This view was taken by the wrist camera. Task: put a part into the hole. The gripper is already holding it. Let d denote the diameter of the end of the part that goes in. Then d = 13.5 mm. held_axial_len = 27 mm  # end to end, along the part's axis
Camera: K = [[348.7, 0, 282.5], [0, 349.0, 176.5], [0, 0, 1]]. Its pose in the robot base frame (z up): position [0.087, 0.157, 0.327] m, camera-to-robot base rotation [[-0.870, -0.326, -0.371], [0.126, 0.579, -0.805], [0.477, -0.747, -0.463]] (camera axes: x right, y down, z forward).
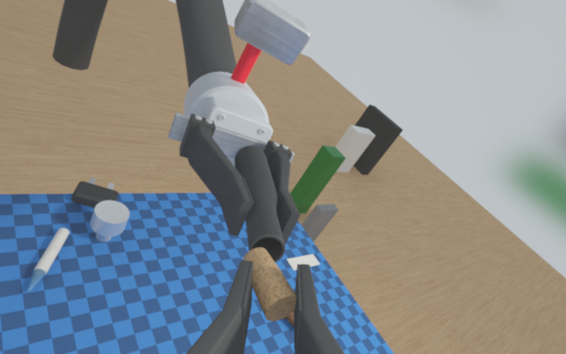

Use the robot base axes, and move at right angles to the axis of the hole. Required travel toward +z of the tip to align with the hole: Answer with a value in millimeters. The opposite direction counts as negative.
3
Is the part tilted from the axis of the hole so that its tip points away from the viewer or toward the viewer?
toward
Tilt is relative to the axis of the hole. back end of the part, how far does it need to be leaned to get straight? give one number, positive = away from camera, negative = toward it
-14.6°
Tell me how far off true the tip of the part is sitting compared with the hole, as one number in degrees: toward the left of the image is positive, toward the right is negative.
16.1°
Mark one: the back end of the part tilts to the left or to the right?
right
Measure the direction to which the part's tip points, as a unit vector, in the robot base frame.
[0.30, -0.95, -0.12]
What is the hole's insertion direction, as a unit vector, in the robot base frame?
[-0.07, -0.98, -0.18]
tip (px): (255, 257)
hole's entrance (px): (267, 250)
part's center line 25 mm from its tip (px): (279, 303)
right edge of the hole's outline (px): (282, 247)
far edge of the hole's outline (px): (269, 262)
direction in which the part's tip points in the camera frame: [-0.44, -0.56, 0.71]
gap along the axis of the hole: 4 mm
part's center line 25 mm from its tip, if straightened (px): (260, 298)
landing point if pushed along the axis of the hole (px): (254, 252)
